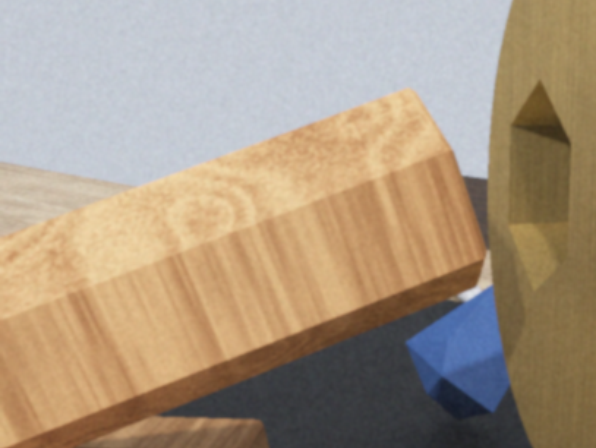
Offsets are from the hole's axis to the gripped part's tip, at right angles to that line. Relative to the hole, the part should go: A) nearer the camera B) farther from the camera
A

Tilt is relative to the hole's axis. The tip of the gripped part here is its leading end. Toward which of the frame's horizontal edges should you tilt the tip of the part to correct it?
Toward the bottom edge

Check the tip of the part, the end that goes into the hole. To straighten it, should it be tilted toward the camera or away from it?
Away from it

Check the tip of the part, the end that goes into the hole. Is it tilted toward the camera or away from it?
Toward the camera
